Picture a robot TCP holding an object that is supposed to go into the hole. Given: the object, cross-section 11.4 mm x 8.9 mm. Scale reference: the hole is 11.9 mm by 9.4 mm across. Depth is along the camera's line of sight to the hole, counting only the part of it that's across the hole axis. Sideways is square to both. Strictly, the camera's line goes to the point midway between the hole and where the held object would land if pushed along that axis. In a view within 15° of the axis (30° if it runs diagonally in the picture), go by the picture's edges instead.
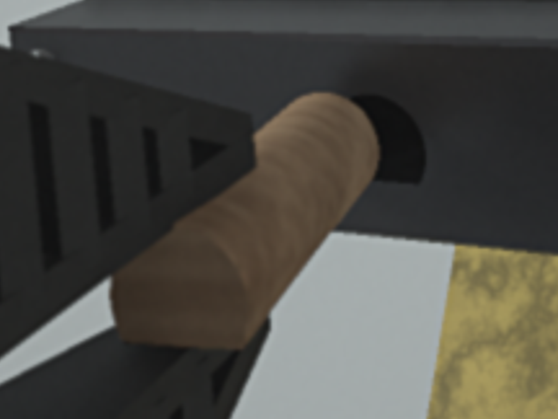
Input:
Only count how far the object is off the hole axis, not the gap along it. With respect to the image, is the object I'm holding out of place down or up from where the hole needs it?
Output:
up
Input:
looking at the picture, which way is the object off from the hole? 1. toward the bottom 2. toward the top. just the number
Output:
2
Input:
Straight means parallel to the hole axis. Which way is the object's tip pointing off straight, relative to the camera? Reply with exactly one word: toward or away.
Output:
away
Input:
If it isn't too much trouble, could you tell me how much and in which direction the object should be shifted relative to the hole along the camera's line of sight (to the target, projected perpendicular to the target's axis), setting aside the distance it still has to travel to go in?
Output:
1.1 mm toward the camera
